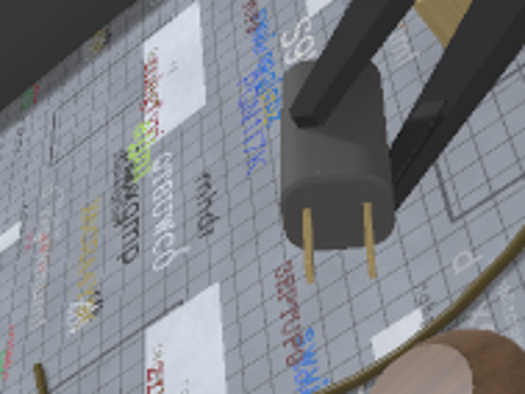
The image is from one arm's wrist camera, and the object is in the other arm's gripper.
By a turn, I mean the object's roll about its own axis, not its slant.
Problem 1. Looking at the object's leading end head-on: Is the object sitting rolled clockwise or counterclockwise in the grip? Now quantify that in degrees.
clockwise, 26 degrees
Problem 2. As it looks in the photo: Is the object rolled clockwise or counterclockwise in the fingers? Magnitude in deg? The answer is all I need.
clockwise, 26 degrees
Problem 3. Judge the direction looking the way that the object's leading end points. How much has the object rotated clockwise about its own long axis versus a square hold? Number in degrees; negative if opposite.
-26
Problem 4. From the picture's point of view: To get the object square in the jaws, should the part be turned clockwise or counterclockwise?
counterclockwise
